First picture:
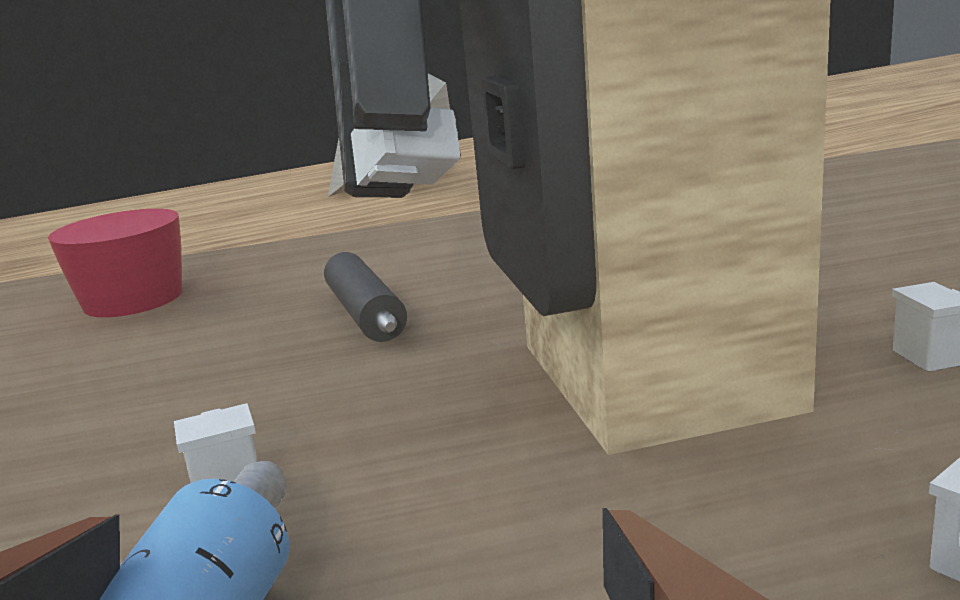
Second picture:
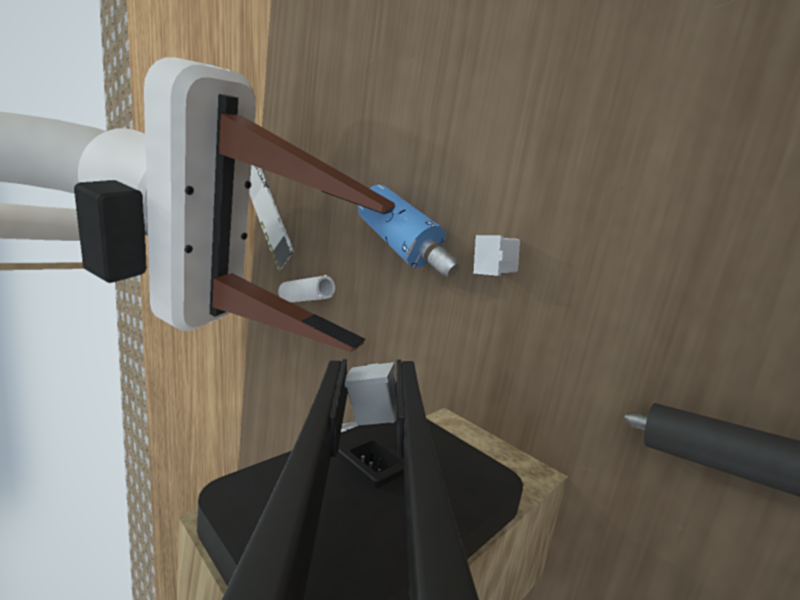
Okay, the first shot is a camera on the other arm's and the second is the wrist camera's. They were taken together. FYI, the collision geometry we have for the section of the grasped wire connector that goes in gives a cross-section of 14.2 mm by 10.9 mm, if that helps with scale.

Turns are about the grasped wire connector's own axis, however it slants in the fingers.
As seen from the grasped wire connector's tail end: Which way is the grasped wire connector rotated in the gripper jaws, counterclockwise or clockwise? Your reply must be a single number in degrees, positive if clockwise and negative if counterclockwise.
+13
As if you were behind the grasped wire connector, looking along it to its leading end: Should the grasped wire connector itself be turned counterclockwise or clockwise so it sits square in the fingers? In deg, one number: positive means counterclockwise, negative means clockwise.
+13
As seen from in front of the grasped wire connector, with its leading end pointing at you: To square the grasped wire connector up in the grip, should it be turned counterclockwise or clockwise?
Clockwise
